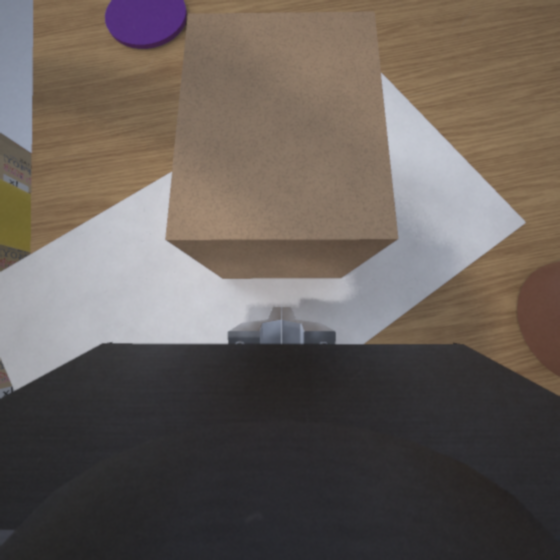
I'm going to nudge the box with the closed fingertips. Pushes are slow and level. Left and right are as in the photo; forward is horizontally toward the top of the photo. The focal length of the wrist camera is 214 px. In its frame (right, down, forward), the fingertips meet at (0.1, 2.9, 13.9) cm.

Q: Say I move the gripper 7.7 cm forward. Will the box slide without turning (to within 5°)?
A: Yes
